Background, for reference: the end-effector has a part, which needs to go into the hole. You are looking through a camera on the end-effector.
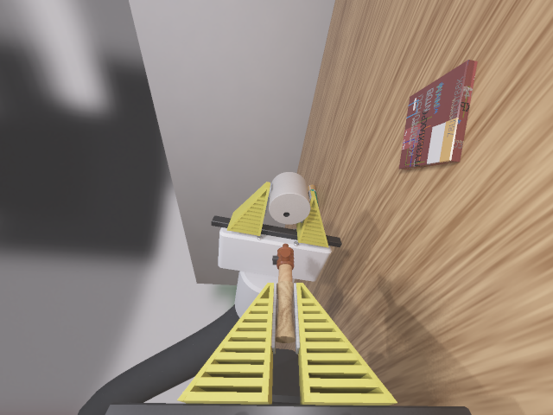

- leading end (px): (285, 245)
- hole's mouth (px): (286, 214)
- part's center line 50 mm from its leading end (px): (284, 336)
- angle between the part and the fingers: 1°
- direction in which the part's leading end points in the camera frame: [0.02, -0.65, 0.76]
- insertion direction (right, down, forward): [0.01, -0.64, 0.76]
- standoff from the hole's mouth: 0.0299 m
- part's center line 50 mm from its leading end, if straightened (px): (286, 335)
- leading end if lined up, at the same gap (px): (287, 245)
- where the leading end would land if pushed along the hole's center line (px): (285, 214)

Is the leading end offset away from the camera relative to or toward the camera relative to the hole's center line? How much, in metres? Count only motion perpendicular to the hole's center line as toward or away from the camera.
toward, 0.0005 m
